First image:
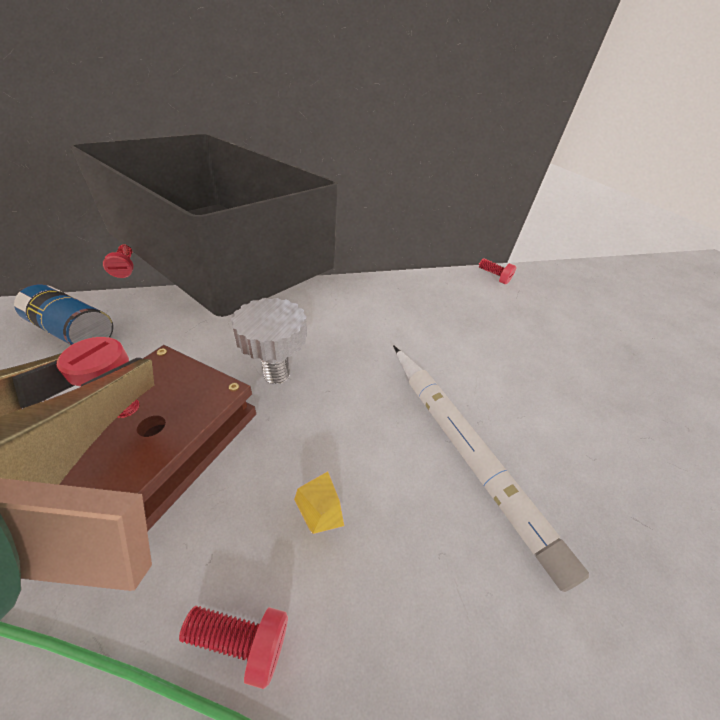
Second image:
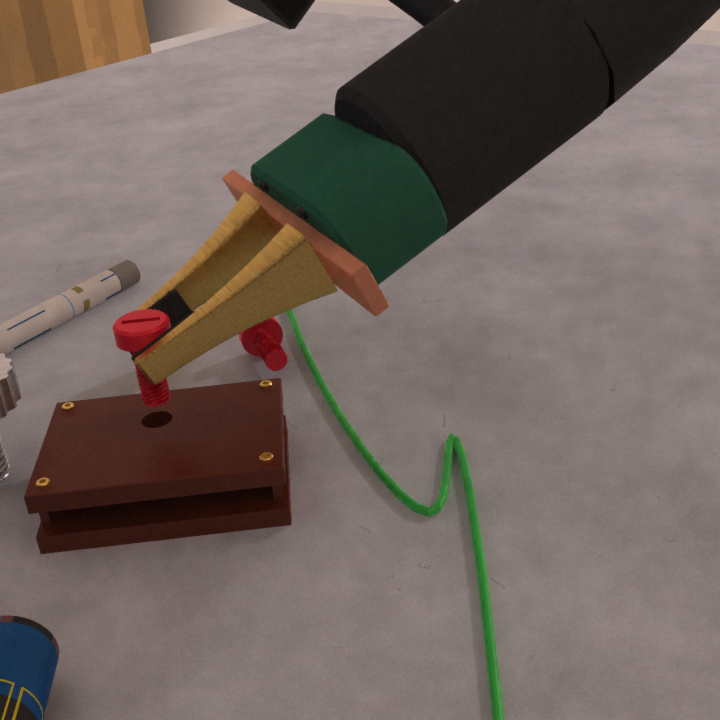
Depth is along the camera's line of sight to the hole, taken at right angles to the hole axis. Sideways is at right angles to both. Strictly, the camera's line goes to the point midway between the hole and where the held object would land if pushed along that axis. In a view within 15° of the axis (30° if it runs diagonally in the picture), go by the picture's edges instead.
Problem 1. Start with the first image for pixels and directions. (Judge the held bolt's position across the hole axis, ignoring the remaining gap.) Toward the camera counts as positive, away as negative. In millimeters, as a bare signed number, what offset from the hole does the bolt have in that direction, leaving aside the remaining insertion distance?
-4.5
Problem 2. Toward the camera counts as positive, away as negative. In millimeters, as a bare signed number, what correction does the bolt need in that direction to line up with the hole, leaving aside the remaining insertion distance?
4.5
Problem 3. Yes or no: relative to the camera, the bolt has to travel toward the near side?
Yes
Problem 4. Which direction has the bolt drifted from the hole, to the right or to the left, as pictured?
It has drifted to the left.
